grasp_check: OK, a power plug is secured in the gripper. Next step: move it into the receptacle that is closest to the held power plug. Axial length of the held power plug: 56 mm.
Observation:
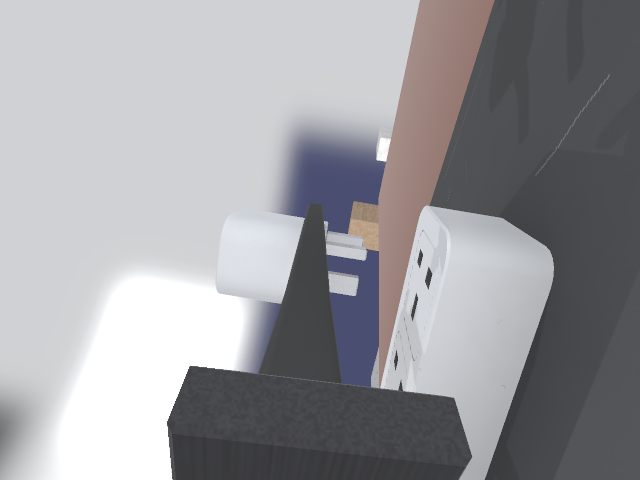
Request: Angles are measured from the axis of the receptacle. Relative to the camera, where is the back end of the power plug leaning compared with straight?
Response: Toward the camera
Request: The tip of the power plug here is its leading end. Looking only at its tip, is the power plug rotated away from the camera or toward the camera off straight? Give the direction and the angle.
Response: Away from the camera, 2°
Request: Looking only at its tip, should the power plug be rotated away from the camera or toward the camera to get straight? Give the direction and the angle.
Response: Toward the camera, 2°
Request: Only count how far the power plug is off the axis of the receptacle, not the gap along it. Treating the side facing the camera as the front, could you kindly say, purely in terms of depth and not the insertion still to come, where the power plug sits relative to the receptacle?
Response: Behind it
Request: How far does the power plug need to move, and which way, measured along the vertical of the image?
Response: 4.1 mm toward the bottom
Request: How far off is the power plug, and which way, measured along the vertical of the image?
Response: 4.1 mm toward the top
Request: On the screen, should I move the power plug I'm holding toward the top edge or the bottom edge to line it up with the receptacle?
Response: bottom
